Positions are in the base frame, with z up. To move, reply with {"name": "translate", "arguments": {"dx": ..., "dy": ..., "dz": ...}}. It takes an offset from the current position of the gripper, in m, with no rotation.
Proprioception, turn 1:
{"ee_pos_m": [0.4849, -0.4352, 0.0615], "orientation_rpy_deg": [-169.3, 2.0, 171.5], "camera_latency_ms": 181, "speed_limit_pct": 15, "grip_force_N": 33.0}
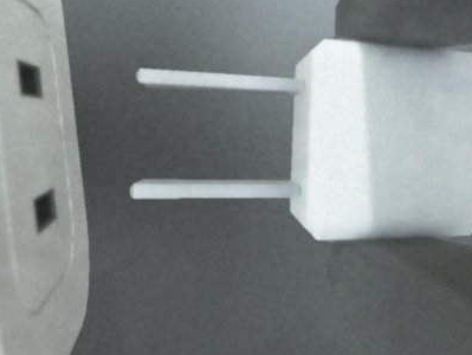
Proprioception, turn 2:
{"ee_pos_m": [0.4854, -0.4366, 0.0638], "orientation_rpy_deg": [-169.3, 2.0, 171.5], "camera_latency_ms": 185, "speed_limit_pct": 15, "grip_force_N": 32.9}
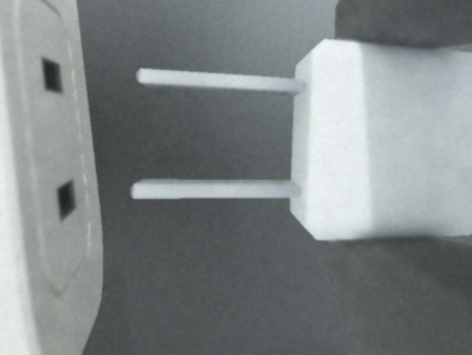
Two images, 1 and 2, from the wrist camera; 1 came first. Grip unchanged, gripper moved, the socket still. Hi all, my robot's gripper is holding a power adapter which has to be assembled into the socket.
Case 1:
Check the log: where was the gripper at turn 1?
[0.4849, -0.4352, 0.0615]
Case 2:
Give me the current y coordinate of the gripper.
-0.4366 m
